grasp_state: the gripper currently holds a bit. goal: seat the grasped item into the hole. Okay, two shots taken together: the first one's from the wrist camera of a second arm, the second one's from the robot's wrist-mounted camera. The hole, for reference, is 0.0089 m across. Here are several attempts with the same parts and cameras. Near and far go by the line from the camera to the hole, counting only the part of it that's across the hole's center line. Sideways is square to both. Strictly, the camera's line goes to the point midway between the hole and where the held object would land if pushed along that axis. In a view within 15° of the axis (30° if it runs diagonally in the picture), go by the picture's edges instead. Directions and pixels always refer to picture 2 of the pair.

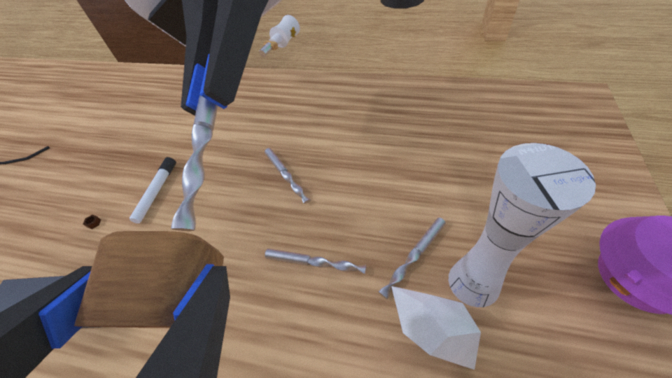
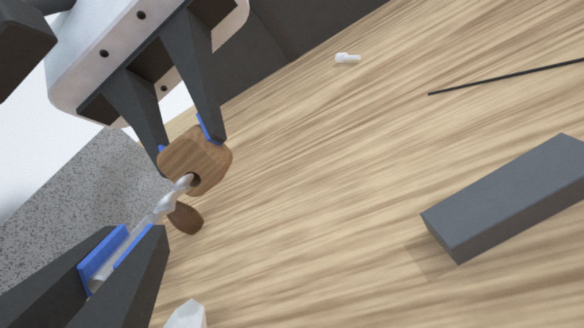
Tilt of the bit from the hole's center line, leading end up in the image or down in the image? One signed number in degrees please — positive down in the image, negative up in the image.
0.0
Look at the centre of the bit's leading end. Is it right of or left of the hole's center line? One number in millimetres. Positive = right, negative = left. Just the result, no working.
1
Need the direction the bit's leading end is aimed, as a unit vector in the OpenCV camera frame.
[-0.01, -0.36, 0.93]

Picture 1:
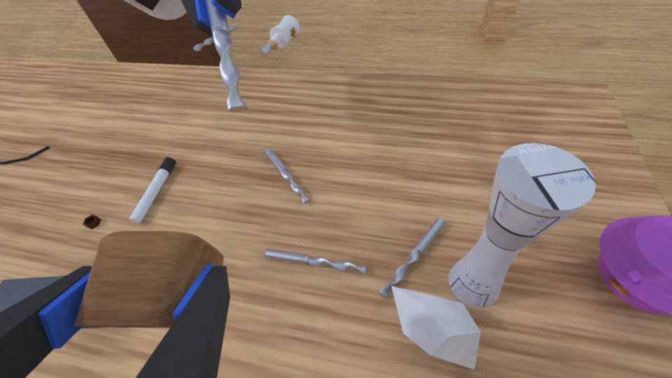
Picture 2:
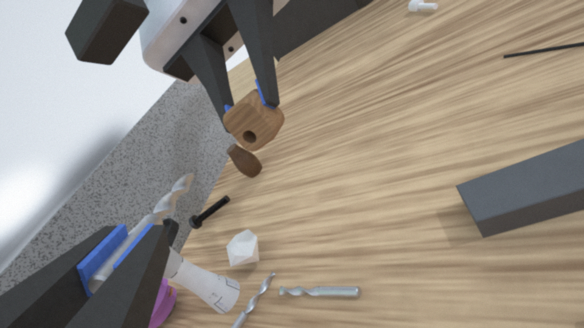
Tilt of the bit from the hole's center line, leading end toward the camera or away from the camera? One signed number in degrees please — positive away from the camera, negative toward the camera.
16.7
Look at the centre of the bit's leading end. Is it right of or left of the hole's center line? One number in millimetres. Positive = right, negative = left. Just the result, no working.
-10
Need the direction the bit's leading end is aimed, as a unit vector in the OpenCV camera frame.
[-0.01, -0.36, 0.93]

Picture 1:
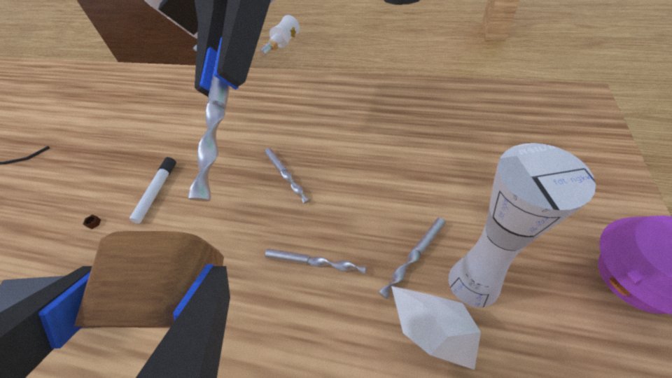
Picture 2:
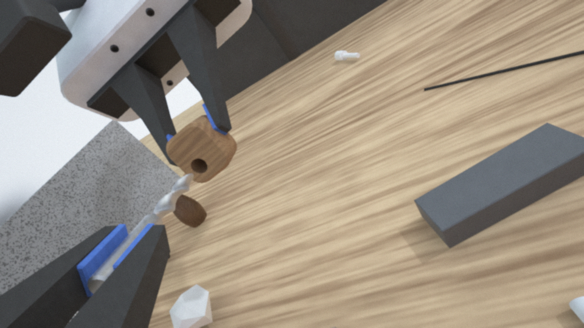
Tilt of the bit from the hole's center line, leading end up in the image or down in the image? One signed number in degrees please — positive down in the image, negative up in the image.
0.0
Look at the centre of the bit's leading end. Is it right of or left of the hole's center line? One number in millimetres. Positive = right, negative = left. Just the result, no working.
0
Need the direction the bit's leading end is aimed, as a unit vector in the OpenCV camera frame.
[-0.01, -0.36, 0.93]

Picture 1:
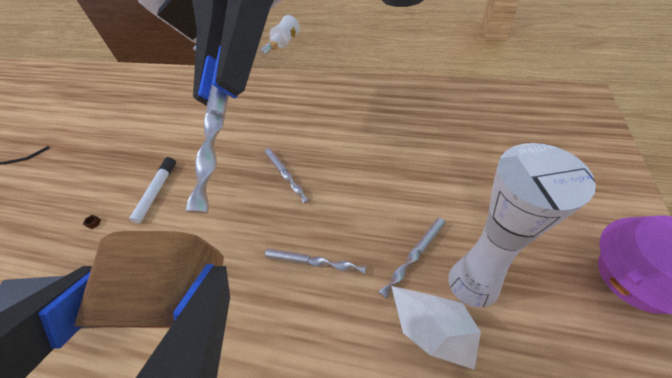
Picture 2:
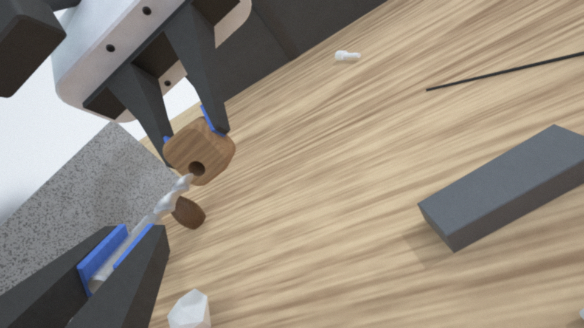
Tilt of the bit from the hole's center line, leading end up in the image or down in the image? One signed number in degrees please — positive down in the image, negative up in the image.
-0.2
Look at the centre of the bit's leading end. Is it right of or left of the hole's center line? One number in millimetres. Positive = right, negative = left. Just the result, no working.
0
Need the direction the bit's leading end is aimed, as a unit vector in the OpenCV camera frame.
[-0.01, -0.36, 0.93]

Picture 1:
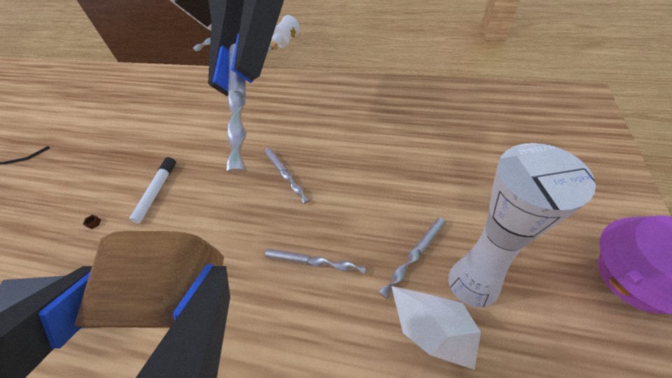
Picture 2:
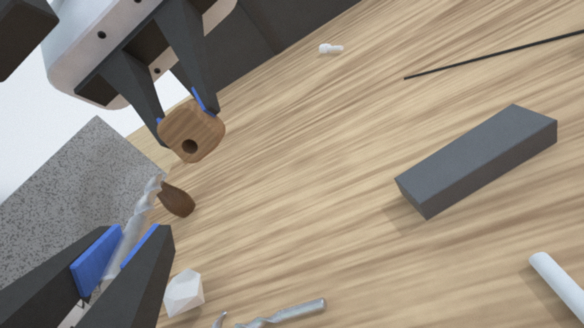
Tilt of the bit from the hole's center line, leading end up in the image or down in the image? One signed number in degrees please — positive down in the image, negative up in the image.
-0.4
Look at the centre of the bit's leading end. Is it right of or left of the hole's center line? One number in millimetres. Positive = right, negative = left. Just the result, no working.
-9
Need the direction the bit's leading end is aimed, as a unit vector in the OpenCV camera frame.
[-0.26, -0.36, 0.90]

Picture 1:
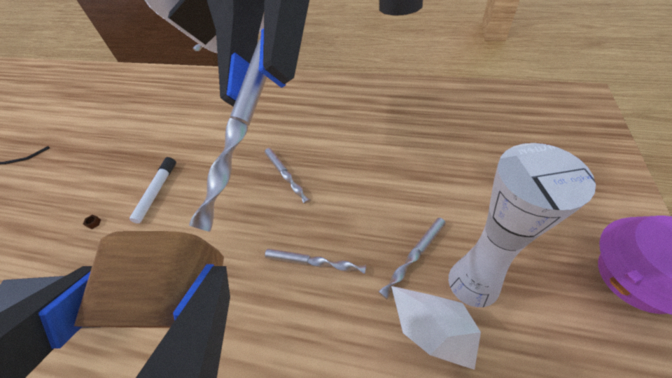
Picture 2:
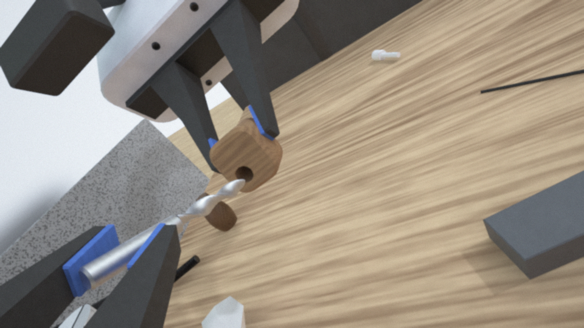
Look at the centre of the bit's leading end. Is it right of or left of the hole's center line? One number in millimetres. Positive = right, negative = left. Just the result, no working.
1
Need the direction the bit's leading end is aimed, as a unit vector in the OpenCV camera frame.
[0.45, -0.31, 0.84]
